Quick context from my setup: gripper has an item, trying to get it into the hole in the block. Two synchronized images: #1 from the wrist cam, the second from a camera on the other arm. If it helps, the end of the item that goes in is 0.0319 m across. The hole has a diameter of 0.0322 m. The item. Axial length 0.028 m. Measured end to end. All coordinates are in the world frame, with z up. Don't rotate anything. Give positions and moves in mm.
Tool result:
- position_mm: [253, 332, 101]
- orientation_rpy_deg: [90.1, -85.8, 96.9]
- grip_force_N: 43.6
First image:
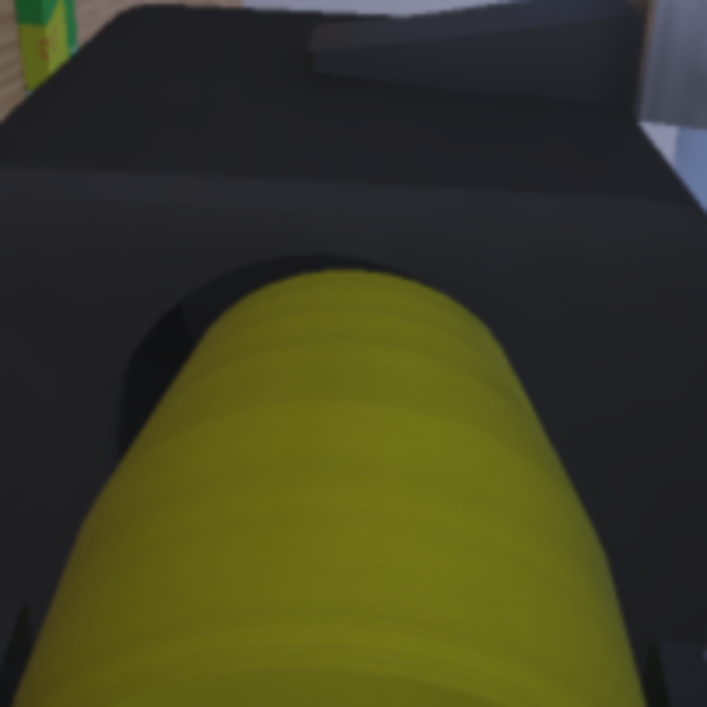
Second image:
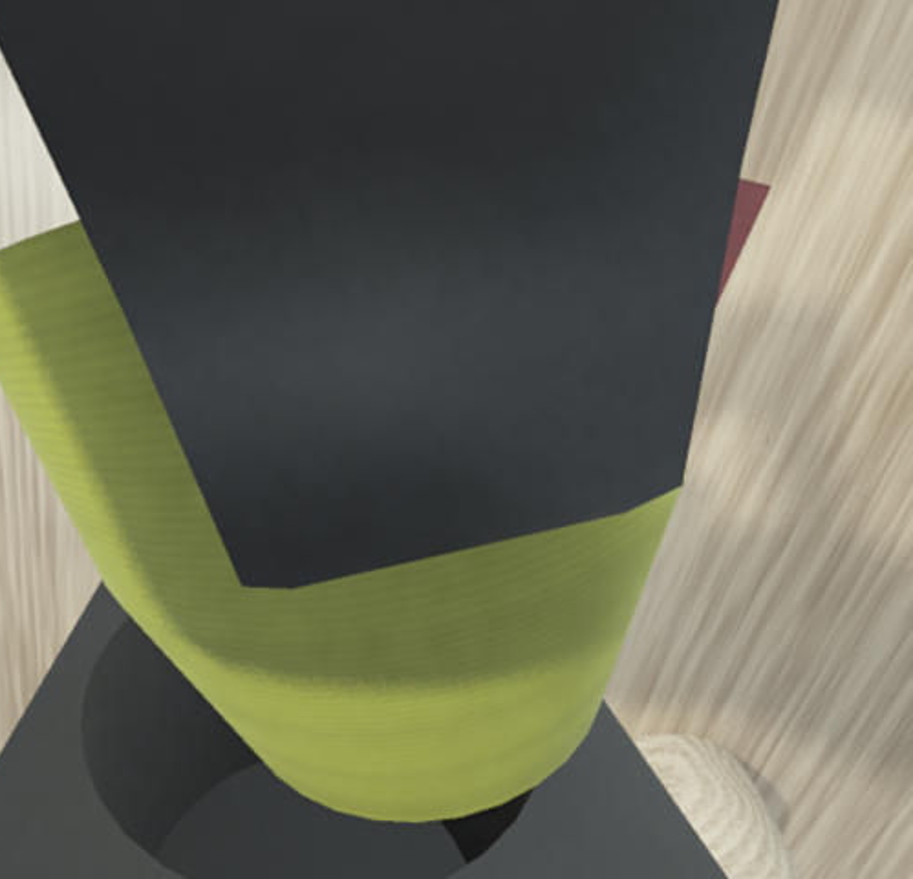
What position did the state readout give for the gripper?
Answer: [253, 332, 101]
